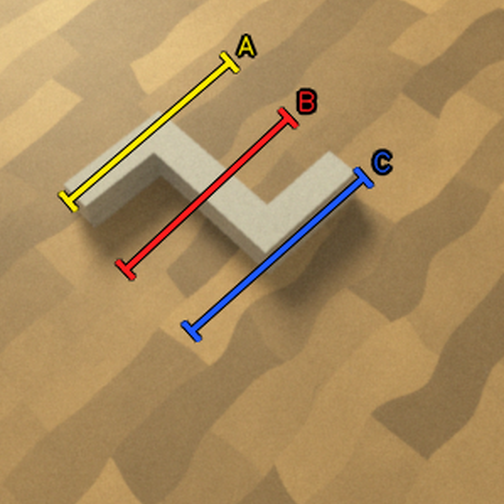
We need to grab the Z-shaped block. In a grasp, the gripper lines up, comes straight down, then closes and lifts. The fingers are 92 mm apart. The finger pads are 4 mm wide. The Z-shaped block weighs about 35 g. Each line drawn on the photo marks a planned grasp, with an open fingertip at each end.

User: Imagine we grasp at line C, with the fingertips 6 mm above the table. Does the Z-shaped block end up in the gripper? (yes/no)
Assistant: no
